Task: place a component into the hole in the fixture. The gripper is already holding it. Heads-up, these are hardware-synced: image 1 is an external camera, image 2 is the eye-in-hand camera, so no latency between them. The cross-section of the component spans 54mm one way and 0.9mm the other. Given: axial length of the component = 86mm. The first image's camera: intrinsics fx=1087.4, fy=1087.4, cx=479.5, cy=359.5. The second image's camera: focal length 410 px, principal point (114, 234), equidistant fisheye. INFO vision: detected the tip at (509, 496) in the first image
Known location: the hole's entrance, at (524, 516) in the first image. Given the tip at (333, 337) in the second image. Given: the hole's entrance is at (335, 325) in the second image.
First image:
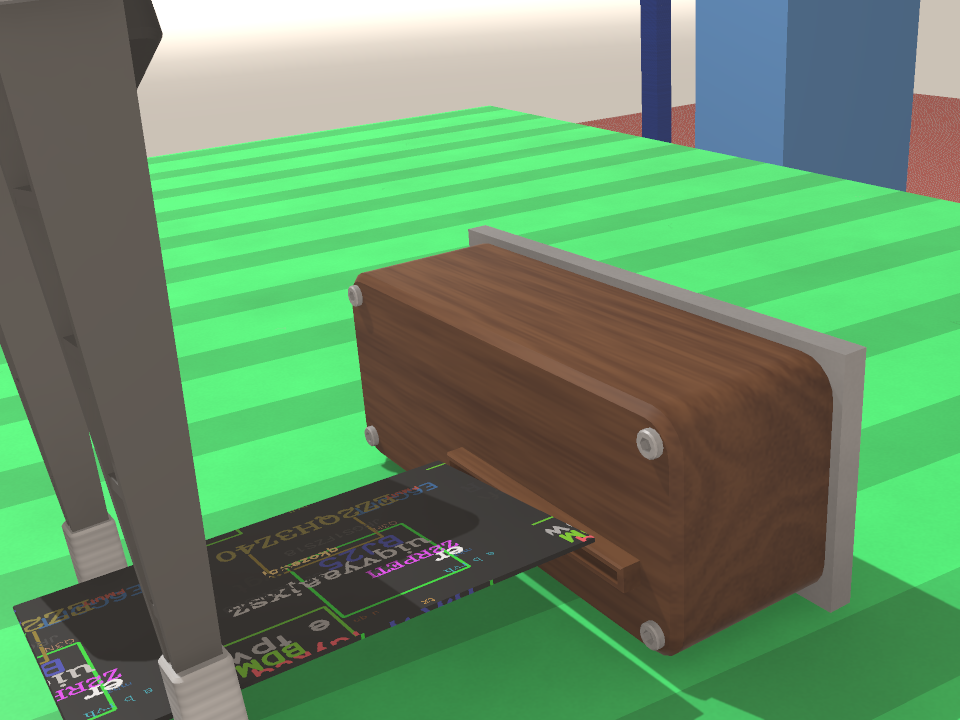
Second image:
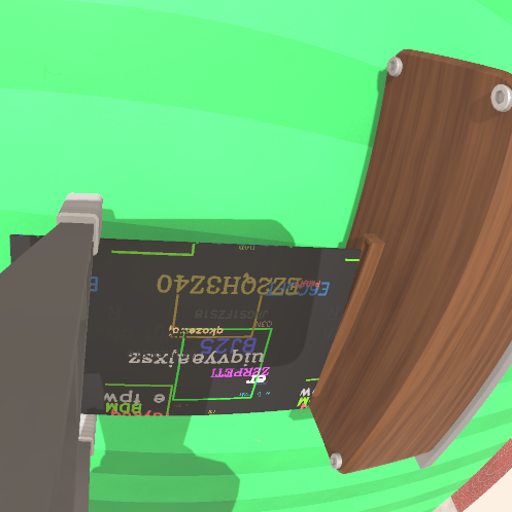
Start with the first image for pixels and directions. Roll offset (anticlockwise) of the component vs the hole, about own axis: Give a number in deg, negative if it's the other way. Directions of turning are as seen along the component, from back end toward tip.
7
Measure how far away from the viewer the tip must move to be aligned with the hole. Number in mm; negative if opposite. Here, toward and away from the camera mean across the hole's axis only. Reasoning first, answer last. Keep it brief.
The first image: tip at (509, 496), hole at (524, 516)
The second image: tip at (333, 337), hole at (335, 325)
Let g be the gap along the axis, d the offset away from the first image's camera, and s the offset downward in the first image
s ≈ -4.6 mm
In the first image it looks 1.4 mm out along the axis: 0.88 g + 0.48 d + 0.01 s = 1.4
In the second image it looks 3.5 mm across the axis (down is positive): -0.99 d - 0.13 s = 3.5
Solving: g = 3.2 mm, d = -2.9 mm
=> 2.9
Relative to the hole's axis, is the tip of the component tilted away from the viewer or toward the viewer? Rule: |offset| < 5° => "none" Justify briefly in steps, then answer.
If it were straight, the component would be seen about 62° from end-on
It's seen about 62° from end-on
Its back end leans 62 - 62 = 0°
=> none
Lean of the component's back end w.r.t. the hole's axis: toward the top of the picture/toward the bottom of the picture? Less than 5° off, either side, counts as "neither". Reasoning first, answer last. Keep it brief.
Tip at (509, 496)
50 mm back along its center line: (262, 588)
If it were straight, that would be at (263, 590)
The difference has a component of 1.8 px toward the top of the picture
At about 5.99 px/mm, that's 1.8 / 5.99 = 0.3 mm
Its back end leans asin(0.3 / 50) = 0° that way
=> neither
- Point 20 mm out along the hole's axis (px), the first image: (436, 551)
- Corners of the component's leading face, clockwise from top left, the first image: (442, 461), (590, 534), (590, 539), (443, 465)
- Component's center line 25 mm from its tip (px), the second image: (253, 341)
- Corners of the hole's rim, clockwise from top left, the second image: (364, 240), (369, 245), (307, 391), (305, 386)
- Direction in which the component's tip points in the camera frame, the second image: [1.00, 0.04, 0.02]
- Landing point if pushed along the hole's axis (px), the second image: (343, 337)
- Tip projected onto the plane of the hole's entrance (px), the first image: (522, 491)
